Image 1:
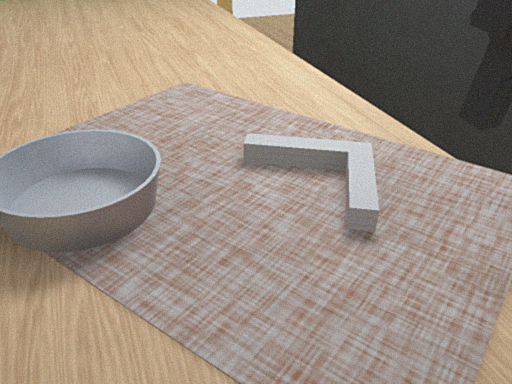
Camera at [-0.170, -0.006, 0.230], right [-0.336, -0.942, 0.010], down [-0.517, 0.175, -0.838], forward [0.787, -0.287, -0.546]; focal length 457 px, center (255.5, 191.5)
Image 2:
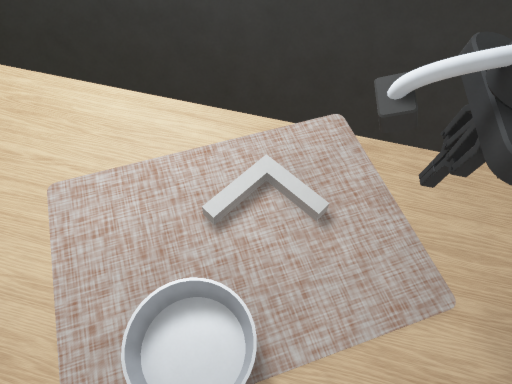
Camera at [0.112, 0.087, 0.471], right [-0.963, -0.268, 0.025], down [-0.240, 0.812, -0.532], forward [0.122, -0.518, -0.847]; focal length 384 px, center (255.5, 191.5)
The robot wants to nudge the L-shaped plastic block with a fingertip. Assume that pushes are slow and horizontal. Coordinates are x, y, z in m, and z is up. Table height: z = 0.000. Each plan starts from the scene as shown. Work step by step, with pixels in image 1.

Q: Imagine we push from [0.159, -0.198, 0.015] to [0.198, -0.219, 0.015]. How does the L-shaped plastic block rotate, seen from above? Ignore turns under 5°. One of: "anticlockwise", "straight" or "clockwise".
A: Center of mass: [328, 166]
Path: [328, 167] to [329, 145]
The line of the push goes through the center of mass.
That leaves almost no lever to turn it.
Answer: straight

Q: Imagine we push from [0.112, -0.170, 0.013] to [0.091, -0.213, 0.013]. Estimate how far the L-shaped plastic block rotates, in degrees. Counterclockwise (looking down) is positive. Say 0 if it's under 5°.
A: Center of mass: [328, 166]
Path: [323, 201] to [381, 205]
Looking along the push, its line passes 0.064 m right of the center of mass.
Pushing on the right turns it counterclockwise.
Answer: 22
